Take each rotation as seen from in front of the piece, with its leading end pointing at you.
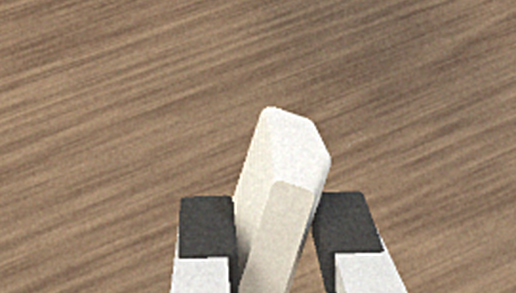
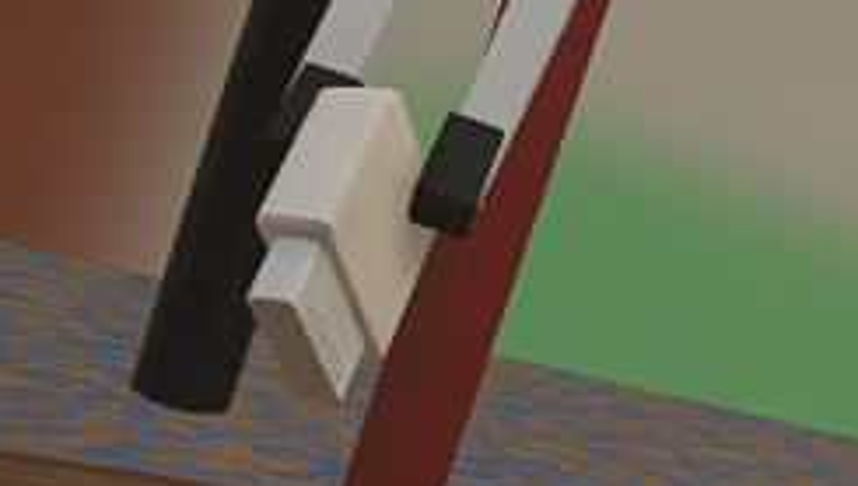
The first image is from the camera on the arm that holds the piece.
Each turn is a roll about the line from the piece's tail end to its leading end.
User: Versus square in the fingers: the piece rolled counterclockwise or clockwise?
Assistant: Counterclockwise
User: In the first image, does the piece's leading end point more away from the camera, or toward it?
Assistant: Away
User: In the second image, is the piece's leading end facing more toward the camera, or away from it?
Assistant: Toward
